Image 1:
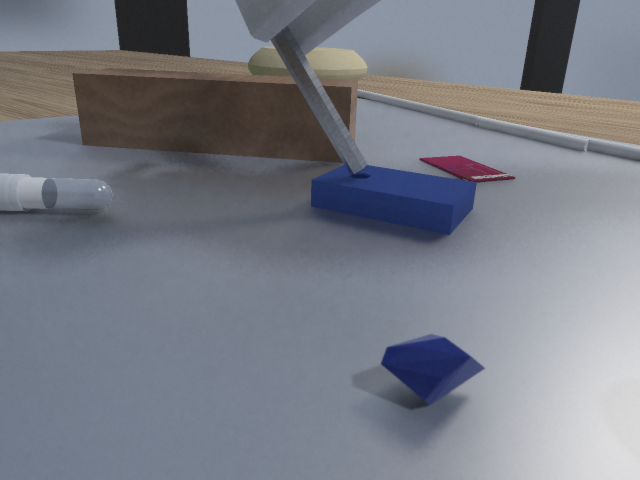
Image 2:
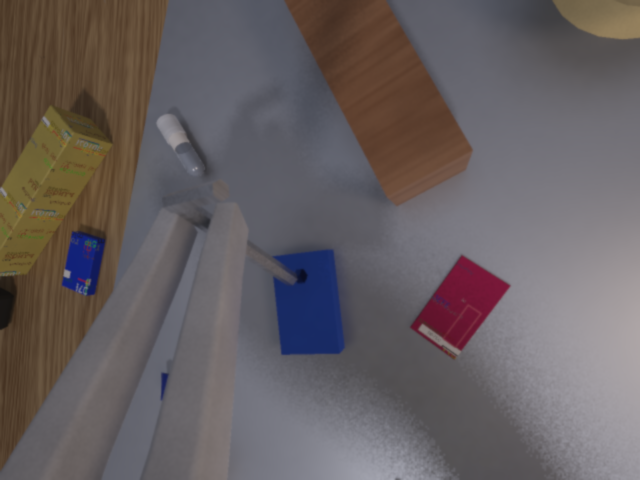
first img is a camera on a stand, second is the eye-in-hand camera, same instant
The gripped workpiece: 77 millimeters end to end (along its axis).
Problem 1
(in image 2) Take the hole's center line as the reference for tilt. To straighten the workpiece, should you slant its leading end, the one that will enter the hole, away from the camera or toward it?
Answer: away

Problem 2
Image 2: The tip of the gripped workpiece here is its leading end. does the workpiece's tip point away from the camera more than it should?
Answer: no

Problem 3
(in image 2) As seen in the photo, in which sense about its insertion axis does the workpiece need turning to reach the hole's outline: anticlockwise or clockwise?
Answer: anticlockwise

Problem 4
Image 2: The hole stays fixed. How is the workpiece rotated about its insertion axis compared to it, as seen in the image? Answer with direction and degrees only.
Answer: clockwise 7 degrees

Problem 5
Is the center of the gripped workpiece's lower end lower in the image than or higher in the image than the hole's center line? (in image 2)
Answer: Lower

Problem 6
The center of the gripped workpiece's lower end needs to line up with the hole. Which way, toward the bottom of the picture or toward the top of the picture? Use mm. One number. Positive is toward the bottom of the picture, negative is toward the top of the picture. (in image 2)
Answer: -1

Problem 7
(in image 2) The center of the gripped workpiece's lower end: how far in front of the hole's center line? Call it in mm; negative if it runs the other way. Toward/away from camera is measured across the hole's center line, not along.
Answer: -3

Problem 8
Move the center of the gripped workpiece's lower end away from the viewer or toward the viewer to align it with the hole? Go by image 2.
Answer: Toward

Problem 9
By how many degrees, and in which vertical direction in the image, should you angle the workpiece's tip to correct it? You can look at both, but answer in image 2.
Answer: 31° up

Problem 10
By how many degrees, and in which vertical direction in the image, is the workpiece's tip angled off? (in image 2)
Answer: 31° down
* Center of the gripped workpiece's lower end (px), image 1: (359, 170)
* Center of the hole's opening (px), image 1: (359, 175)
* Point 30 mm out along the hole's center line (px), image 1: (364, 94)
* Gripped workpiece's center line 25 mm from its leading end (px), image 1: (324, 111)
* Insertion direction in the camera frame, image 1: [-0.03, 0.92, 0.38]
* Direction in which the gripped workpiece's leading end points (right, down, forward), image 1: [0.51, 0.81, 0.29]
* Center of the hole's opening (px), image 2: (299, 276)
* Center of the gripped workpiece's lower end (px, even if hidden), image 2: (292, 279)
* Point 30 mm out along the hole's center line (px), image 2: (274, 281)
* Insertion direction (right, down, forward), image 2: [0.32, 0.02, 0.95]
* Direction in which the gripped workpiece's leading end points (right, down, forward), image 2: [0.54, 0.48, 0.70]
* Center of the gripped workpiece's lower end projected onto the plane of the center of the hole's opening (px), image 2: (294, 279)
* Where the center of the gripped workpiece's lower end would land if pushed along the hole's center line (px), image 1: (358, 178)

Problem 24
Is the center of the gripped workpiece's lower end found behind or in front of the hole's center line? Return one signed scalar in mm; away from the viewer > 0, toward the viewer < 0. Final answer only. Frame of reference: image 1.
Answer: -4
